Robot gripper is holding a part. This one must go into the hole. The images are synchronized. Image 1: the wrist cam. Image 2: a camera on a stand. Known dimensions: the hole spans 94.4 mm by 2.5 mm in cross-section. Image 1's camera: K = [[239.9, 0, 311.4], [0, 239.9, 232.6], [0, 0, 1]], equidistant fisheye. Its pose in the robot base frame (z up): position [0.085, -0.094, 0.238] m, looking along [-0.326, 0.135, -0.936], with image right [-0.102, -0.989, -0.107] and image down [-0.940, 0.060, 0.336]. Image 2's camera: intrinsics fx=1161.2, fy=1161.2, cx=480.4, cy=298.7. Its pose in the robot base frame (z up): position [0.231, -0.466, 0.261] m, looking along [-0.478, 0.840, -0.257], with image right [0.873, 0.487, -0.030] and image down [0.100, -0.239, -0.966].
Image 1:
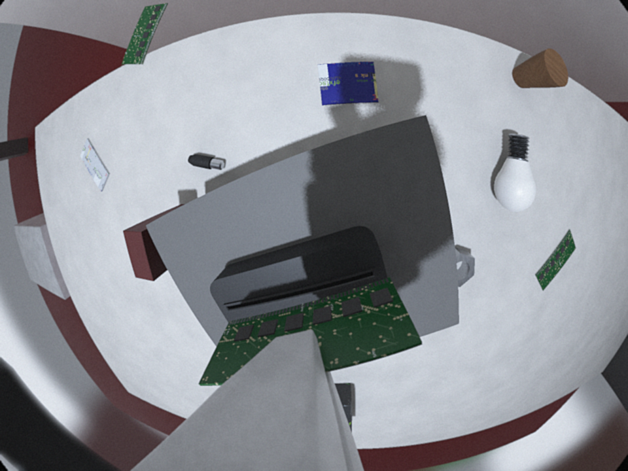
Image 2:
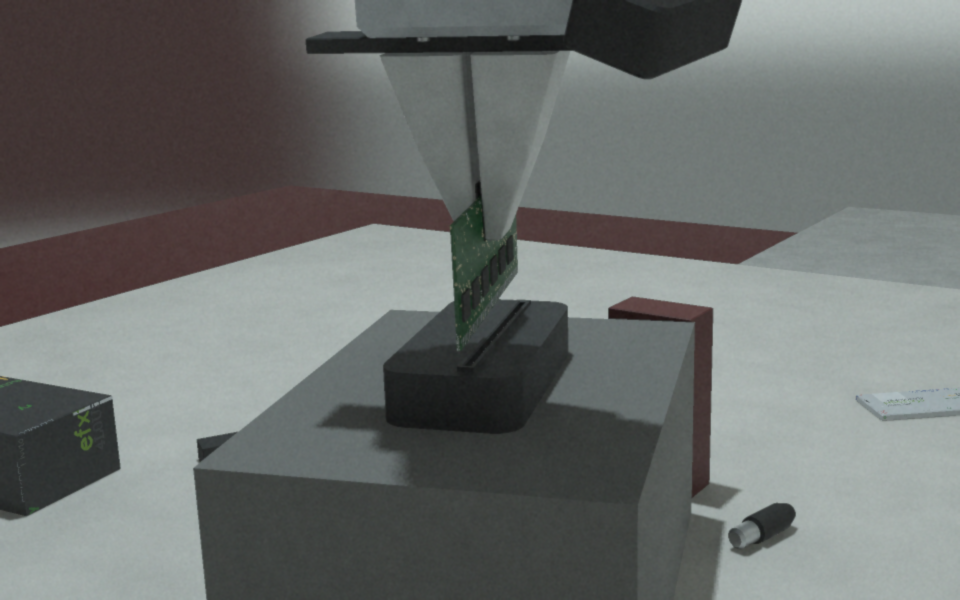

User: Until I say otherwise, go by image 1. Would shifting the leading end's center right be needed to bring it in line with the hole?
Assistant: no

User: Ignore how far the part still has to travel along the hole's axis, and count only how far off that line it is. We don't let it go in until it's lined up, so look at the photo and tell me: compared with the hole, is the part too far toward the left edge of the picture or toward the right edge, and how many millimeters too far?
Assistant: Toward the right edge, 7.3 mm

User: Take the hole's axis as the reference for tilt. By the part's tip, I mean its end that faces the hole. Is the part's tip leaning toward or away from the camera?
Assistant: It's leaning away from the camera.

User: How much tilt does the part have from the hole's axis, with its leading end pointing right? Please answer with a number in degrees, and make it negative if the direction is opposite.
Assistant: -3.6

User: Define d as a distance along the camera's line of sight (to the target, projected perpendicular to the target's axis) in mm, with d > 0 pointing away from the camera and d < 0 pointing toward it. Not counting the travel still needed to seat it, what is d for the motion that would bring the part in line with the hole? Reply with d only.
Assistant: 4.3
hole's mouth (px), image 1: (292, 295)
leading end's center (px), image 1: (303, 304)
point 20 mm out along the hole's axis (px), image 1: (285, 316)
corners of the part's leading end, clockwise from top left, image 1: (232, 320), (385, 278), (385, 280), (233, 322)
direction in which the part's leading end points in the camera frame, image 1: [0.04, -0.31, 0.95]
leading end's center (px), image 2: (490, 308)
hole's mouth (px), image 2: (497, 330)
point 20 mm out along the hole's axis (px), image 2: (496, 283)
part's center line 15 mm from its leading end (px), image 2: (488, 273)
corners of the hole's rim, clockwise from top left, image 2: (519, 301), (524, 301), (471, 364), (464, 364)
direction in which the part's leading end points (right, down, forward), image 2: [0.05, 0.94, 0.33]
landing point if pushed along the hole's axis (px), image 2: (491, 335)
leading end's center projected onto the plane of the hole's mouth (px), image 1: (306, 292)

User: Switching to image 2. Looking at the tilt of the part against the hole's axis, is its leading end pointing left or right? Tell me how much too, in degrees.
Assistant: right, 0.9°
